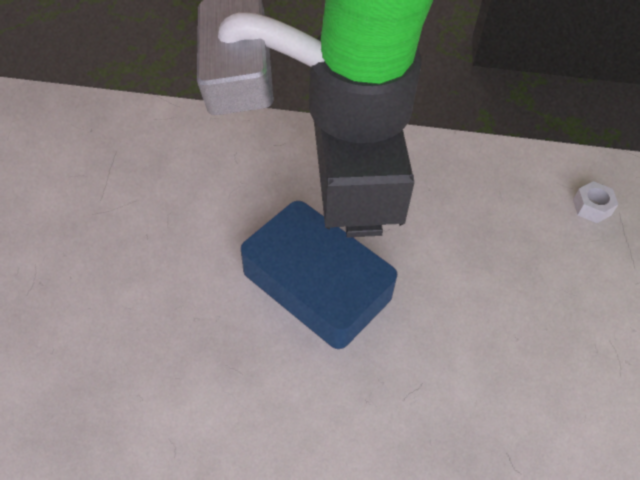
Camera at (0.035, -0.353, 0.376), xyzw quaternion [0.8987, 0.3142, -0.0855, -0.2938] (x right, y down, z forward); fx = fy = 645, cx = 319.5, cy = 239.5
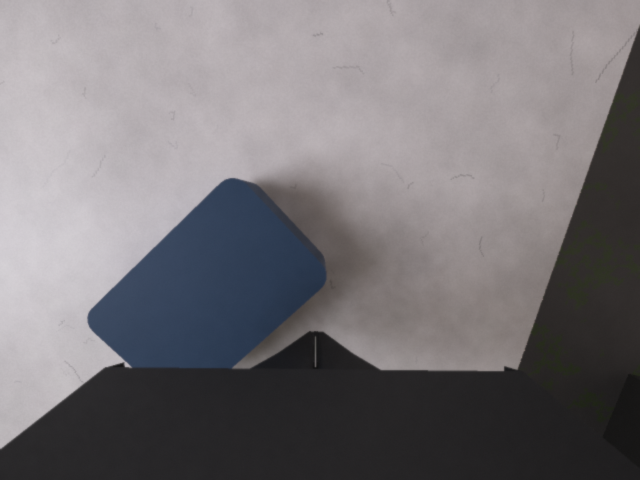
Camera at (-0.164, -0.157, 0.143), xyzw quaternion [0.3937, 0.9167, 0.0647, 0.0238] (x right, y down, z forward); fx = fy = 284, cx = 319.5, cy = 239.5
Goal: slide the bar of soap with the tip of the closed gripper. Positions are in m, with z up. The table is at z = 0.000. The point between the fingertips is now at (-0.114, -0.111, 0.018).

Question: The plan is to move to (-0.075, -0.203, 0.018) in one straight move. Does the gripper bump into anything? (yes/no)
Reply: yes

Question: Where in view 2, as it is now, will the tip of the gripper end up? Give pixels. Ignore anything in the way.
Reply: (108, 273)

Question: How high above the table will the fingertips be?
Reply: 0.018 m

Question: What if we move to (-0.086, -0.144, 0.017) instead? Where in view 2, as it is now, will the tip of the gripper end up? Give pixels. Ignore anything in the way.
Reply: (224, 341)

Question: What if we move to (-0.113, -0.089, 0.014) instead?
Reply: (348, 373)

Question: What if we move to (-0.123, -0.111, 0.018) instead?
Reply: (328, 333)

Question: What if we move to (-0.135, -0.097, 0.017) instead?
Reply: (369, 333)
